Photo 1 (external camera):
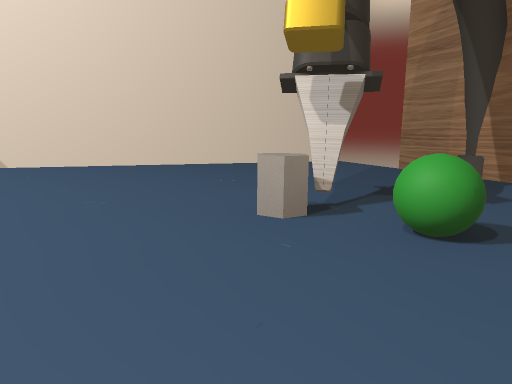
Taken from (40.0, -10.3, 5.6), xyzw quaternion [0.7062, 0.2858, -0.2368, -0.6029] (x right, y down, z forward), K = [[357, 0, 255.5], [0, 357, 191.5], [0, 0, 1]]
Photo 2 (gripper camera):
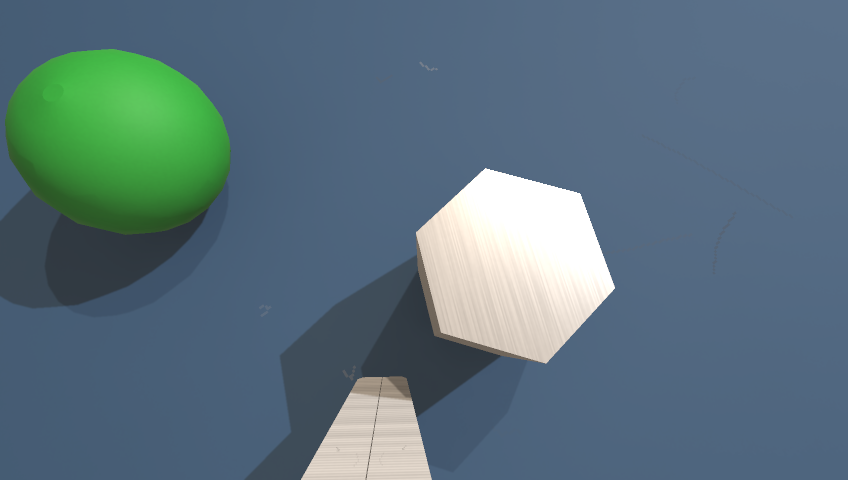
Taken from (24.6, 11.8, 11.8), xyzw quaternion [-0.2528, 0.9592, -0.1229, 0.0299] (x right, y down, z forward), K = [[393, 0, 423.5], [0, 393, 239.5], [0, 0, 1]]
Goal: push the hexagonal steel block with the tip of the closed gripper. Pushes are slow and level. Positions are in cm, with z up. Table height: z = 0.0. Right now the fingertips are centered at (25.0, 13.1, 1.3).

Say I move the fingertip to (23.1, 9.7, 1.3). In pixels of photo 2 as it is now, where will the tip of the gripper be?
(511, 302)

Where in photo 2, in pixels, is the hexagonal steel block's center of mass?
(494, 276)

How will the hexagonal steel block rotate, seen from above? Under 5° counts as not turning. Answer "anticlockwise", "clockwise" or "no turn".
anticlockwise

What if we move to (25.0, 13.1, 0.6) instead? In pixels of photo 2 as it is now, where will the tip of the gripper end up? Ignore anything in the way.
(385, 381)

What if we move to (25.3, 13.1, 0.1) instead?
(376, 374)
